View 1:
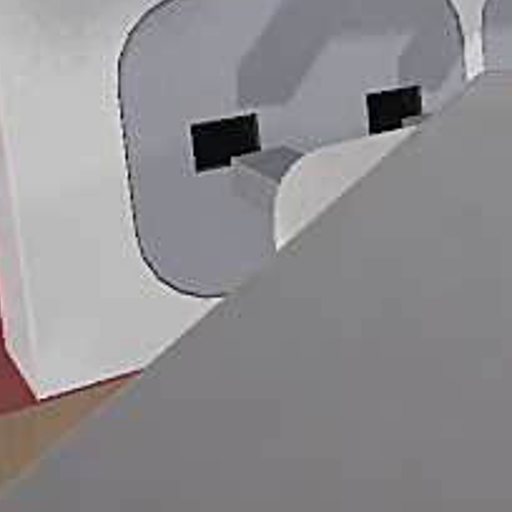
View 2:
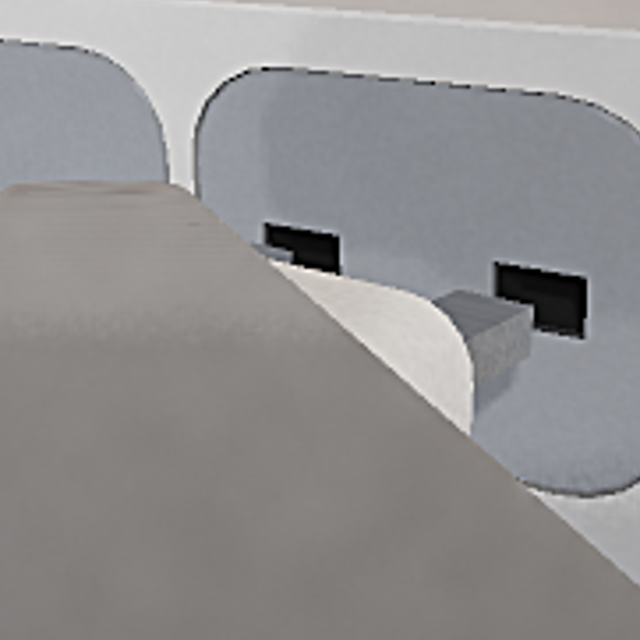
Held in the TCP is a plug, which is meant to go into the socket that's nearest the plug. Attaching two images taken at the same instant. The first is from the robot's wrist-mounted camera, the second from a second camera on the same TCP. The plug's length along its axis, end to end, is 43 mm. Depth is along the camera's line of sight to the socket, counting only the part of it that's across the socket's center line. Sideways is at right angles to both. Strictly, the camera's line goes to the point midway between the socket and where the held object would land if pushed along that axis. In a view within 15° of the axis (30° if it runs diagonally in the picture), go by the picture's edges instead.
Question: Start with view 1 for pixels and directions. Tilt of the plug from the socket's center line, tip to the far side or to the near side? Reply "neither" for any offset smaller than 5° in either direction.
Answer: near side
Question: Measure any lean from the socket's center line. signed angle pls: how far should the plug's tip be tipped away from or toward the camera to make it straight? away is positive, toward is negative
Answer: +8°
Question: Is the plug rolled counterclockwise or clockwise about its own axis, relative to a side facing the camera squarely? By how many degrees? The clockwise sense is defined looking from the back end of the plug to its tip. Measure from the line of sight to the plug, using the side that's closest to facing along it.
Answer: counterclockwise, 31°
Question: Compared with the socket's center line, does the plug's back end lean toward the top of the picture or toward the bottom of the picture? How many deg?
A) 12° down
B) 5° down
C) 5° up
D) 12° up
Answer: B
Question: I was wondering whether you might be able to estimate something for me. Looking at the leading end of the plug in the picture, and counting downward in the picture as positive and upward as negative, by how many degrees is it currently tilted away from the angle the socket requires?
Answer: -5°
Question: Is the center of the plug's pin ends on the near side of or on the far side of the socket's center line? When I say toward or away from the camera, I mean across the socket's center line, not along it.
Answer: far side
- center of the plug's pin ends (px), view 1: [344, 147]
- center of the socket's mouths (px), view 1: [315, 125]
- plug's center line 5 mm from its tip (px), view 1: [368, 157]
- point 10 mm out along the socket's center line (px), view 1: [351, 134]
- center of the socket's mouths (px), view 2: [414, 277]
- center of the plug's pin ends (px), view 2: [373, 291]
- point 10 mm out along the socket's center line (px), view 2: [361, 322]
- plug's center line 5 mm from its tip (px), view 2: [340, 305]
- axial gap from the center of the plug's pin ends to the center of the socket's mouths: 7.7 mm
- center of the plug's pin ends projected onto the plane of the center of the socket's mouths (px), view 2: [413, 258]
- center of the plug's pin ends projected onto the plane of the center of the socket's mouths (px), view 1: [316, 140]
